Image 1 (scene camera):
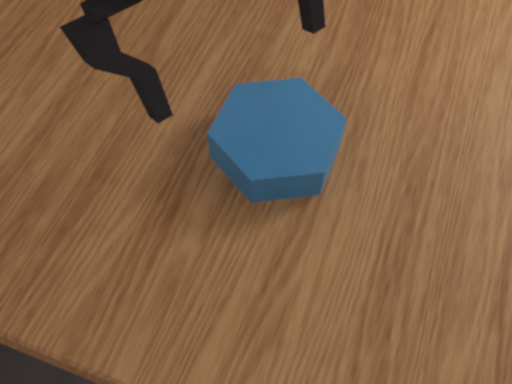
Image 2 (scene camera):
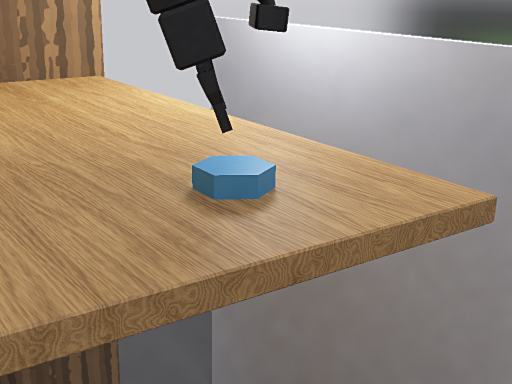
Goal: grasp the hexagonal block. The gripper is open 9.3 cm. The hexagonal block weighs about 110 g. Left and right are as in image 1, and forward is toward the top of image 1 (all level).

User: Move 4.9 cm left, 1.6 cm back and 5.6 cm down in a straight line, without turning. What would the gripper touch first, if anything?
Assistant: The hexagonal block
